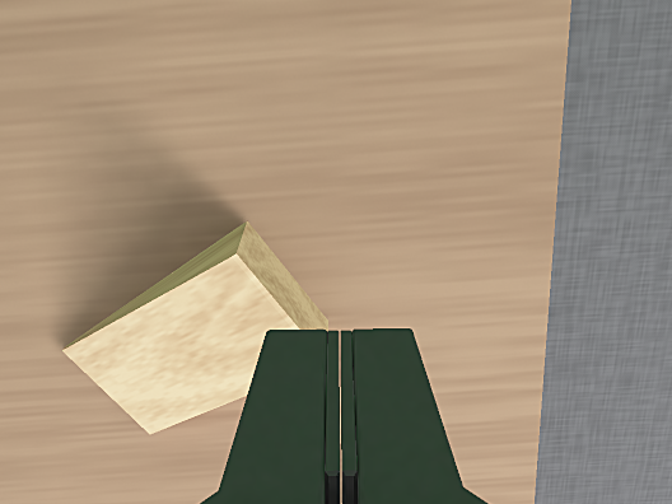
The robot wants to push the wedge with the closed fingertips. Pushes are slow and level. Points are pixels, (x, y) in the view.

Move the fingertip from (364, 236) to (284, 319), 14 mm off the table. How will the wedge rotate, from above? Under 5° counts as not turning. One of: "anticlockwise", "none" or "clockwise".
clockwise
